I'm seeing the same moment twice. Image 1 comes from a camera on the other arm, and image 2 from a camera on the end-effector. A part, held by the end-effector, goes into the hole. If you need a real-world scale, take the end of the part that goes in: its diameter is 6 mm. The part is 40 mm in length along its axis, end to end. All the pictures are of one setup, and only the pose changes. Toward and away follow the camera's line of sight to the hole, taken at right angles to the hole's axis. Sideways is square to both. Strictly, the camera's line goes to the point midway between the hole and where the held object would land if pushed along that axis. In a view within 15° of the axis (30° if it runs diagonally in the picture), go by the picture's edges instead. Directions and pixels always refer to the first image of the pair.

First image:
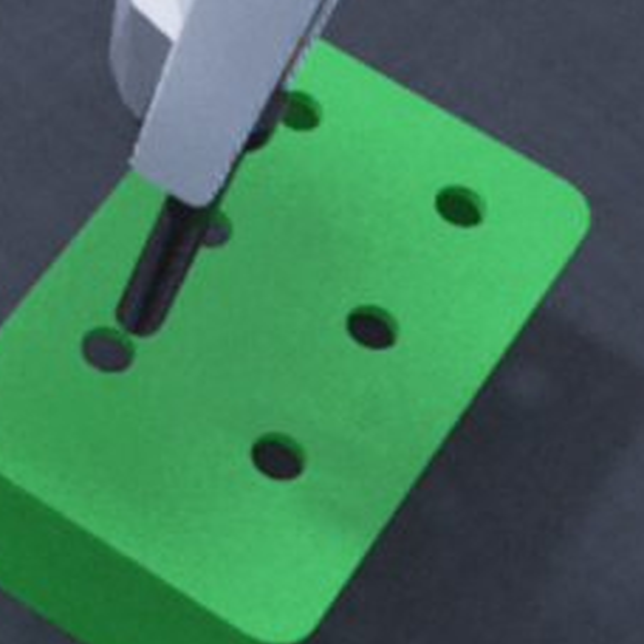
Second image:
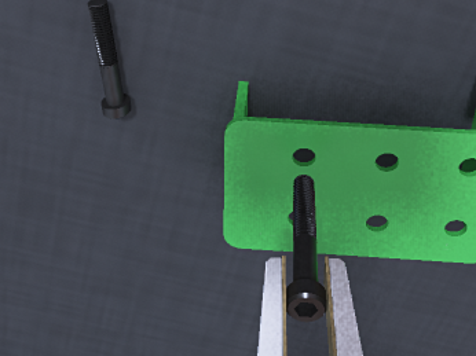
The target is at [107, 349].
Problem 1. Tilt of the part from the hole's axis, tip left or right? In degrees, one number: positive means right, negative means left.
0
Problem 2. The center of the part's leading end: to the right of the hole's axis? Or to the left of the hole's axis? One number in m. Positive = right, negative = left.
0.0017
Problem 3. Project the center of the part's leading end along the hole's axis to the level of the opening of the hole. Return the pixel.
[119, 357]
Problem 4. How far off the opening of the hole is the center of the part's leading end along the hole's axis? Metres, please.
0.0083 m

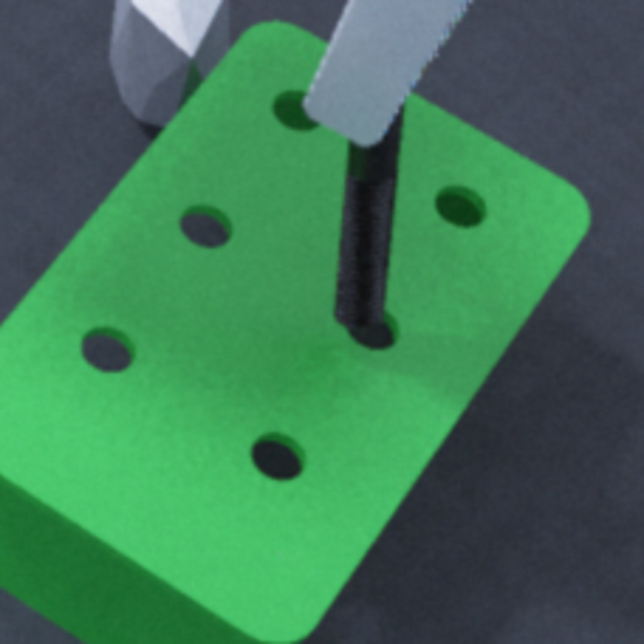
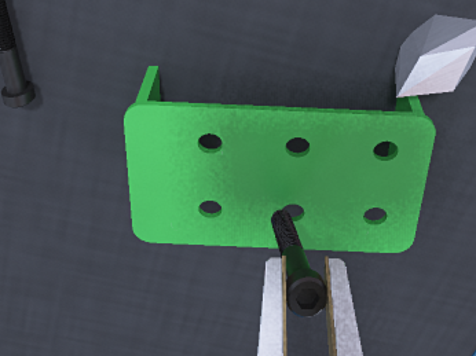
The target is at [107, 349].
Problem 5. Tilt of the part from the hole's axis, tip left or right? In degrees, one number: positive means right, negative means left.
20
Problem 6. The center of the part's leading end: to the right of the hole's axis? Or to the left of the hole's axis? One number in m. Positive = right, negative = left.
0.0245
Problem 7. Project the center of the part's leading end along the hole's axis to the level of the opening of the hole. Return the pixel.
[345, 337]
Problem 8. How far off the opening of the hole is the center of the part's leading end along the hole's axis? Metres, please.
0.0045 m

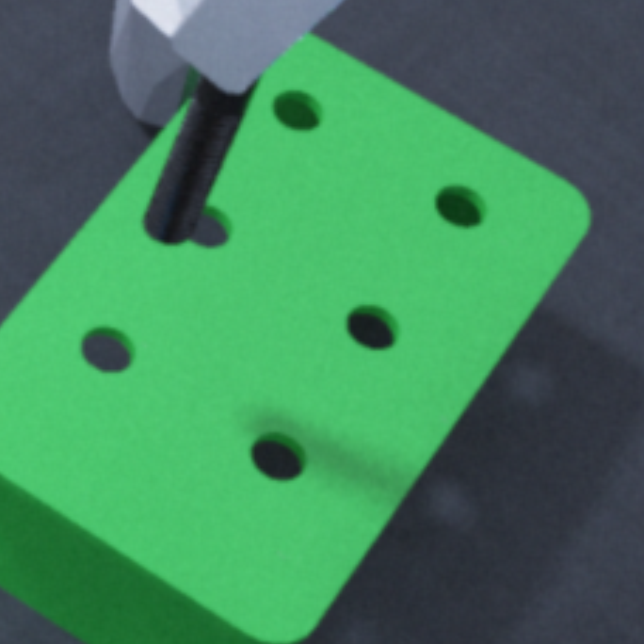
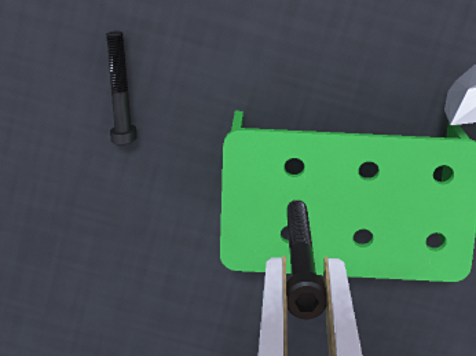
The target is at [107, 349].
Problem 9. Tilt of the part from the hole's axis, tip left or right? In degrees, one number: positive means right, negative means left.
1
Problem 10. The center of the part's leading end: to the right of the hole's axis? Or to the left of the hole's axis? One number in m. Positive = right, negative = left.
0.0003
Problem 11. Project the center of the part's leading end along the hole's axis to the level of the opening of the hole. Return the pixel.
[109, 350]
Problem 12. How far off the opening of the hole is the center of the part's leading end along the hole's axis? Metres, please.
0.0245 m

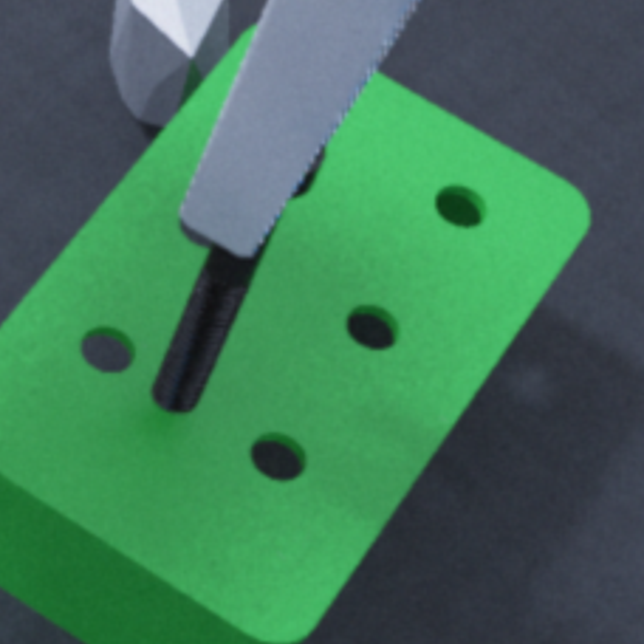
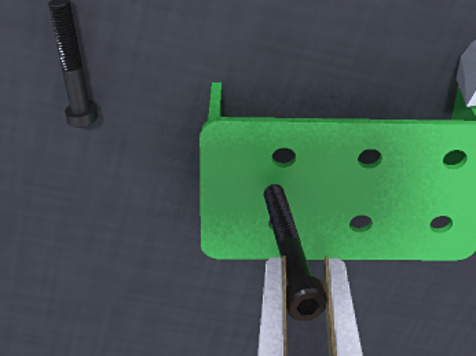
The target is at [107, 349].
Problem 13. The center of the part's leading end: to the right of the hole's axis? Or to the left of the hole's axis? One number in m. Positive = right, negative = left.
0.0096
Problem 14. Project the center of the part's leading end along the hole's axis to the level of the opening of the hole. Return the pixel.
[168, 408]
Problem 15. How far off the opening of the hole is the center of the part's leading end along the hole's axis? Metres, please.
0.0024 m

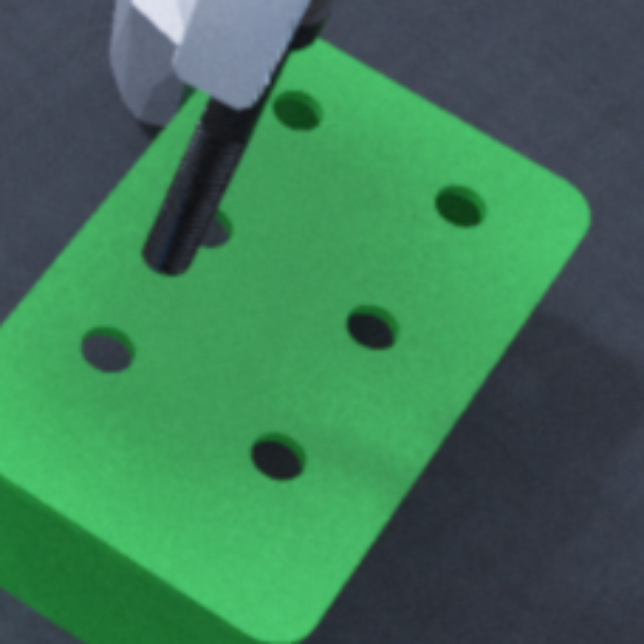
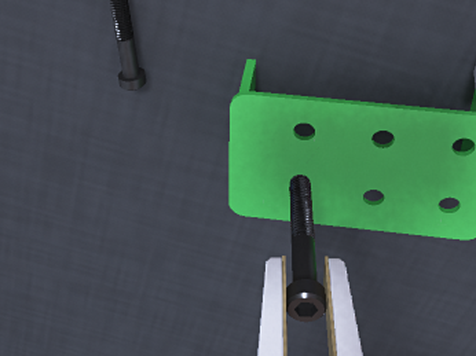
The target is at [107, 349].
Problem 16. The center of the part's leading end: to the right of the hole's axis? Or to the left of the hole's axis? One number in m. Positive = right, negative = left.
0.0016
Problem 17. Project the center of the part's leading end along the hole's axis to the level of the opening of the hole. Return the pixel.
[118, 357]
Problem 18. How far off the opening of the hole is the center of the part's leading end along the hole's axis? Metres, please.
0.0200 m

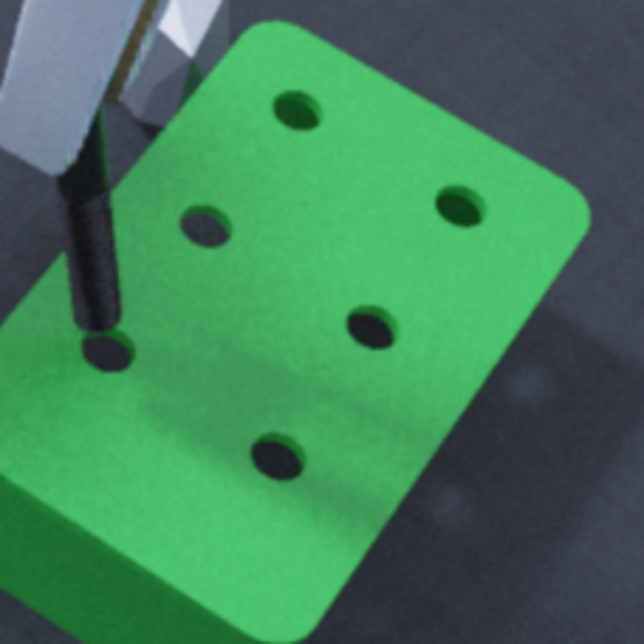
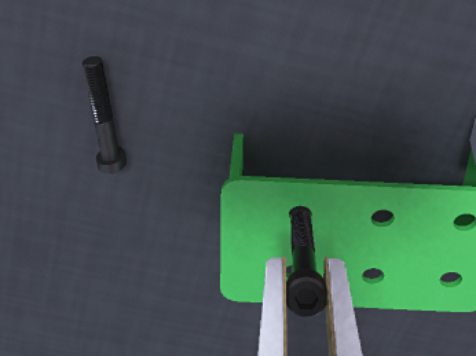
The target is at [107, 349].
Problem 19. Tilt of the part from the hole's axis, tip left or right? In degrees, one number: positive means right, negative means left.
21
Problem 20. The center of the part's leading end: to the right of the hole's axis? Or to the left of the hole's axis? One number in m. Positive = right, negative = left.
-0.0027
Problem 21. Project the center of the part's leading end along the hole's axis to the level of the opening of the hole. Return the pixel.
[88, 338]
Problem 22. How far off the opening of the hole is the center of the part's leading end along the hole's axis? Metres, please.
0.0044 m
